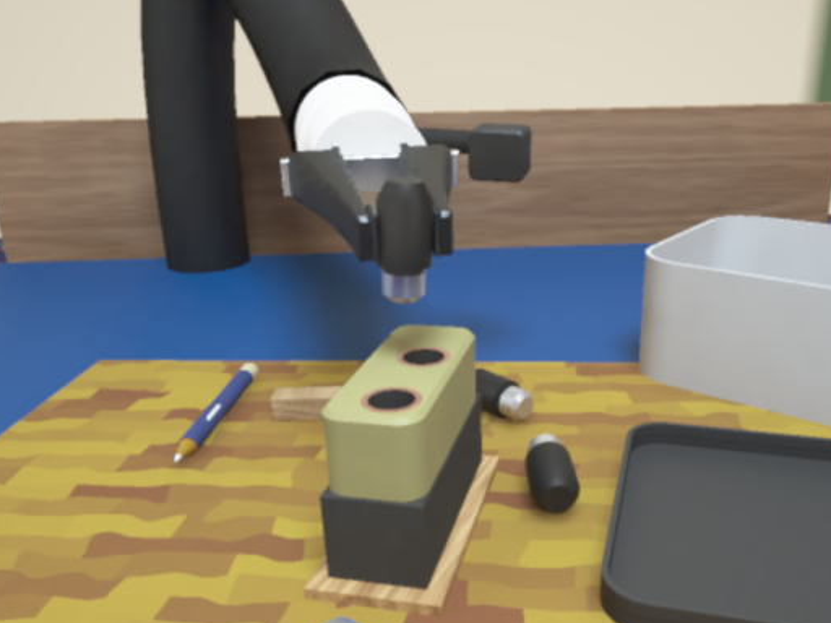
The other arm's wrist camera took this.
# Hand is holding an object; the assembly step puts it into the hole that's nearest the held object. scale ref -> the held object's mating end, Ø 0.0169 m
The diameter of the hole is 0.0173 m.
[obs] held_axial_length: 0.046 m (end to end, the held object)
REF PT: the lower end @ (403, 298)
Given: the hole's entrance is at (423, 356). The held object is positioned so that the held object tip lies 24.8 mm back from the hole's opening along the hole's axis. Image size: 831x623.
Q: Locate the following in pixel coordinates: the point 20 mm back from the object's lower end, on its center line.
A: (404, 248)

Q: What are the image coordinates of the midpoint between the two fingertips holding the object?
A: (406, 237)

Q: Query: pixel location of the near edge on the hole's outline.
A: (424, 364)

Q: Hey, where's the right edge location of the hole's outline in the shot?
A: (444, 355)

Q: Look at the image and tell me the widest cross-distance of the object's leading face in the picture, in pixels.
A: 30

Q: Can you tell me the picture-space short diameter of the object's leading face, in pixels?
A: 10

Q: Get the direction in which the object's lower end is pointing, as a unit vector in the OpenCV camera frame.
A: [-0.05, 0.92, 0.39]

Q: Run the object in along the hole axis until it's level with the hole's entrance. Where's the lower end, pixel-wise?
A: (406, 356)

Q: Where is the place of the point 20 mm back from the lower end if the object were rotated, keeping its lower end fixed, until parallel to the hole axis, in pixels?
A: (400, 248)

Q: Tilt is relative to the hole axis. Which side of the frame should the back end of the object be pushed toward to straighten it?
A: Left

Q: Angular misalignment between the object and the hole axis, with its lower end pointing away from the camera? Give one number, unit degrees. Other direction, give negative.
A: 2
